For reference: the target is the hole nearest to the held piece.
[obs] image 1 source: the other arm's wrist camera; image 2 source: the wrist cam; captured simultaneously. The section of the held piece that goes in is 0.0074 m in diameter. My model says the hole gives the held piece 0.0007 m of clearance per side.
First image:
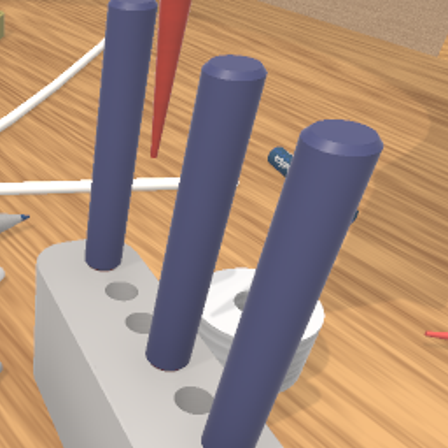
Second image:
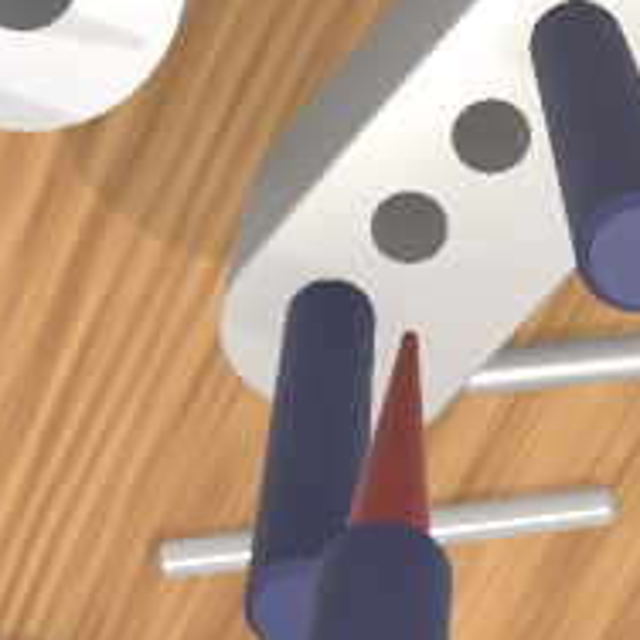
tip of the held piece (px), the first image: (153, 157)
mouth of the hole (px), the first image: (121, 291)
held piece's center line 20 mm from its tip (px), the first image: (168, 51)
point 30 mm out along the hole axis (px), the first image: (138, 178)
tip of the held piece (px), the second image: (410, 338)
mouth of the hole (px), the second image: (409, 227)
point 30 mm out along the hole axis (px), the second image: (408, 340)
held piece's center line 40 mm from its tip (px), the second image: (382, 588)
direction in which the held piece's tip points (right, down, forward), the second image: [0.00, -0.53, 0.85]
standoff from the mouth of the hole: 36 mm
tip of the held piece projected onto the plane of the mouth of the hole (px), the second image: (410, 203)
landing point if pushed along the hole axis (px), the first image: (131, 295)
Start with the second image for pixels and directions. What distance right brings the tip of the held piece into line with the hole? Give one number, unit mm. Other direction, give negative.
0
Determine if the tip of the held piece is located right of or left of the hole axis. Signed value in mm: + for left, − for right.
0
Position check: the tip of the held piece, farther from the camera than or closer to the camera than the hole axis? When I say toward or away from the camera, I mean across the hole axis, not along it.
closer
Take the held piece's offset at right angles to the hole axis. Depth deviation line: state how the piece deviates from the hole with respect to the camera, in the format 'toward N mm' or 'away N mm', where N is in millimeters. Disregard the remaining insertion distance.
toward 3 mm
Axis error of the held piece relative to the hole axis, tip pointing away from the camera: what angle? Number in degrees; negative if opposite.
-3
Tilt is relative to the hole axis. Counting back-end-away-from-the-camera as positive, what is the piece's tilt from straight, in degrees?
3 degrees
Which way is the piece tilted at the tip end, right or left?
Right
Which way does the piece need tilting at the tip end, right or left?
Left
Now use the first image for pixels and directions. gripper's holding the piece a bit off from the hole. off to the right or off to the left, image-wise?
to the right
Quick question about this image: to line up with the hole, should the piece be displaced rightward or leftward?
It should be displaced leftward.
